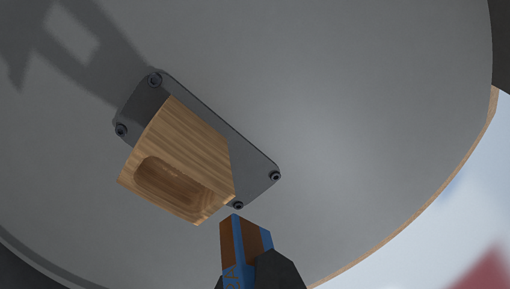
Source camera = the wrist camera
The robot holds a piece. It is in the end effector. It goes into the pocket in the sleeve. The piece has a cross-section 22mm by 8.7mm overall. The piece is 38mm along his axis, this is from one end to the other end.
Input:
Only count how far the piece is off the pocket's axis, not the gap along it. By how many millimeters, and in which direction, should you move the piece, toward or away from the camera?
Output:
20 mm toward the camera

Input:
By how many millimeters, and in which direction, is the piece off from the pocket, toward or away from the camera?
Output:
20 mm away from the camera

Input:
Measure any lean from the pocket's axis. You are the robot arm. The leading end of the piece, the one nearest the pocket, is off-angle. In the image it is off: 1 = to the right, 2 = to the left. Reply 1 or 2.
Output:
1

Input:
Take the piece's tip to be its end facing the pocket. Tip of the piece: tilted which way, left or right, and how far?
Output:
2° to the right

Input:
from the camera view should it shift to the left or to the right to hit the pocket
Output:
to the left
